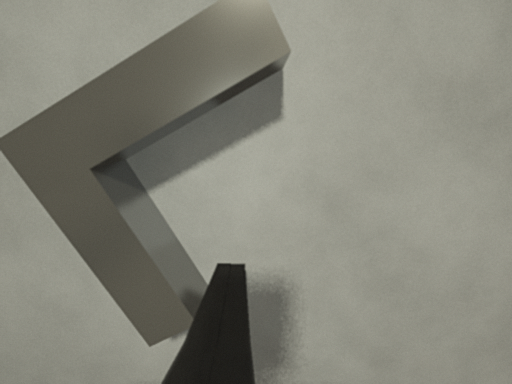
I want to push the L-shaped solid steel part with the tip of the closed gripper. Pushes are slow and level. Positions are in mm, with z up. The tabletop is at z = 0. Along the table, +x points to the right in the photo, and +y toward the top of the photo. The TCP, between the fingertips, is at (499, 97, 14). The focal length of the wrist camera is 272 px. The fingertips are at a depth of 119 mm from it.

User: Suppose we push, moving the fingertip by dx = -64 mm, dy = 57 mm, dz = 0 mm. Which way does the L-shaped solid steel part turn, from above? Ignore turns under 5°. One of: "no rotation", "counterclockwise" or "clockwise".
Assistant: clockwise
